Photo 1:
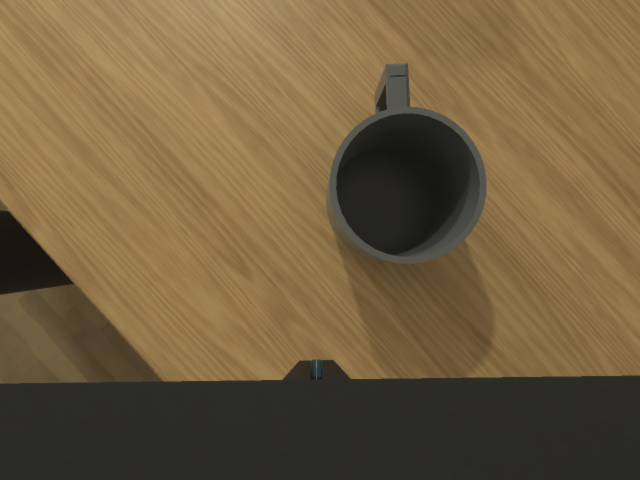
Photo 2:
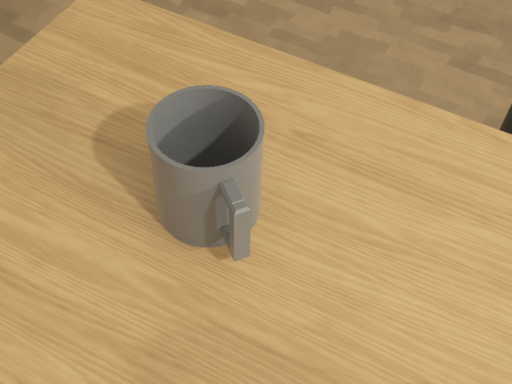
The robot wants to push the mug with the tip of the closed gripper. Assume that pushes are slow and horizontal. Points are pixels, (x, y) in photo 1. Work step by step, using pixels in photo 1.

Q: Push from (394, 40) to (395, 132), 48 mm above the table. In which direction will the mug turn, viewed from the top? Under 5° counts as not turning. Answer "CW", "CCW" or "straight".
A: Center of mass: (392, 185)
Looking along the push, its line passes 1 mm left of the center of mass.
That leaves almost no lever to turn it.
Answer: straight
